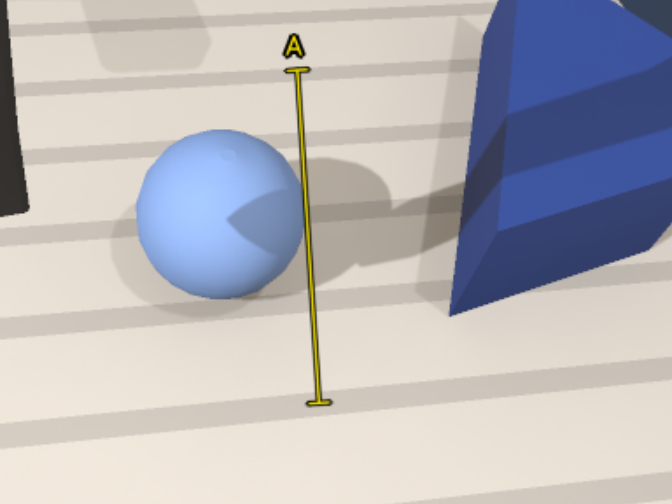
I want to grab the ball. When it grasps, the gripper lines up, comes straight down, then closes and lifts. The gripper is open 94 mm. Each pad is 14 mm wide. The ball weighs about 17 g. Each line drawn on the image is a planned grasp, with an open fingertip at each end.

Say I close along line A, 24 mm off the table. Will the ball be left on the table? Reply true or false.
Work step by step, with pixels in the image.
Open fingertips: (319, 403) and (297, 70)
Way in: clear.
The fingers overlap it by 11 mm from their tips.
They meet a corner or a slope.
That's too steep for friction to hold.
Answer: true
